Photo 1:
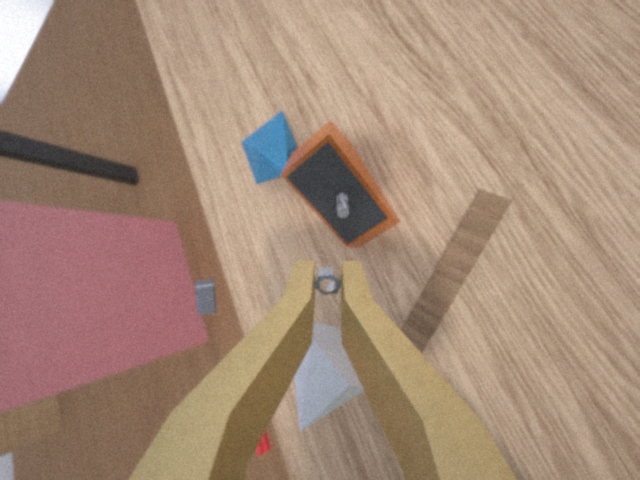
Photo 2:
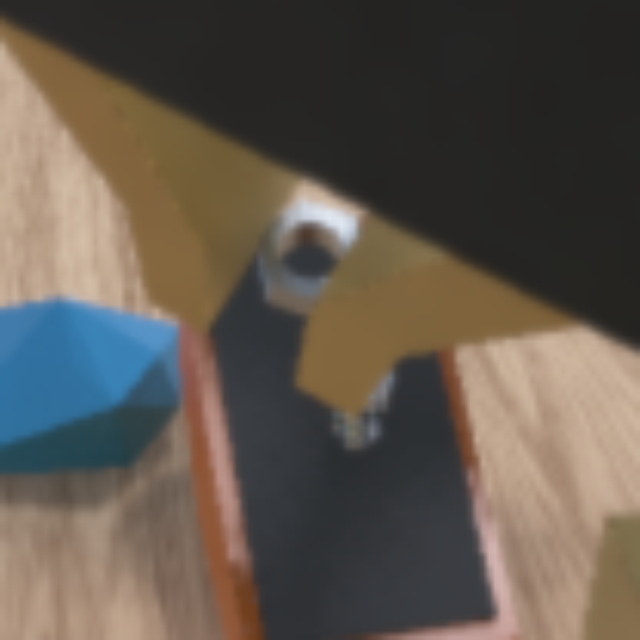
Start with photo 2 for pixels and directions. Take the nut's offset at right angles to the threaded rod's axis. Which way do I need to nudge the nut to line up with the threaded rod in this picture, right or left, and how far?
Right, 8.6 mm

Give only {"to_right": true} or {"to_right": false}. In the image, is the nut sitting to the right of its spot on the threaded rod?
{"to_right": false}

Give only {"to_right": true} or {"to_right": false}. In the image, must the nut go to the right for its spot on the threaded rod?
{"to_right": true}

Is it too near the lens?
Yes

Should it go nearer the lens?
No
